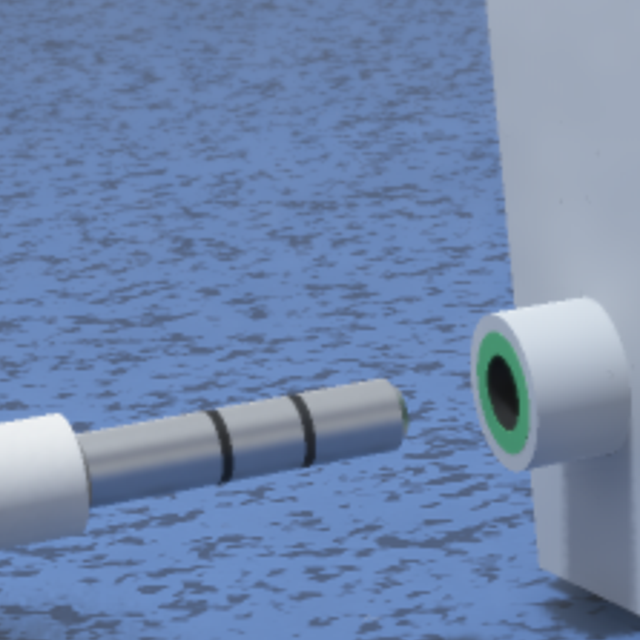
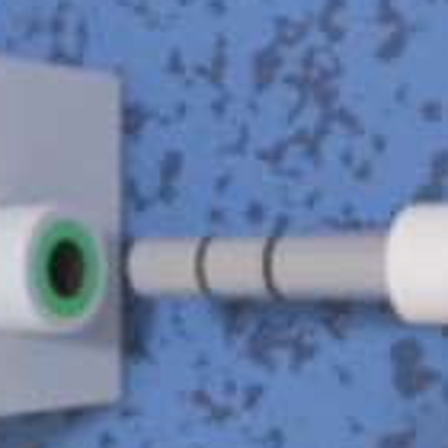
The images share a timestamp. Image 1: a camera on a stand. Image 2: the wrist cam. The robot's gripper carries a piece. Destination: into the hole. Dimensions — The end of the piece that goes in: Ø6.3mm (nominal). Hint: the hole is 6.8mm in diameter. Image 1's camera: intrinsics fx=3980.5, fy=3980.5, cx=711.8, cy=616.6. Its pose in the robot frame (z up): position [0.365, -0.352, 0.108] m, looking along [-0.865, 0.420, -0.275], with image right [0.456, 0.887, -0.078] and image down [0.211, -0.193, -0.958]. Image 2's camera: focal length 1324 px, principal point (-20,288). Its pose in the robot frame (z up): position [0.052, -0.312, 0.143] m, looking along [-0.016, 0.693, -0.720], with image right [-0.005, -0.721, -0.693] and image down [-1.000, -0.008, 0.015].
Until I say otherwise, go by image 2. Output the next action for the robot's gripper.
It's lined up and straight, so push it straight in.
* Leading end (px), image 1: (398,412)
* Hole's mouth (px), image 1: (503,393)
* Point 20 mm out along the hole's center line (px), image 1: (290,432)
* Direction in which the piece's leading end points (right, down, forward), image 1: [0.88, -0.19, 0.42]
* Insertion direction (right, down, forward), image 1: [0.89, -0.19, 0.42]
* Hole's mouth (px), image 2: (66,268)
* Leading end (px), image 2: (140,266)
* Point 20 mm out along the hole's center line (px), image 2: (221,268)
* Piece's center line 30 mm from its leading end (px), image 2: (414,264)
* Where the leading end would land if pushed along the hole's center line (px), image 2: (66,266)
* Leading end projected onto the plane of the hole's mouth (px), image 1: (504,392)
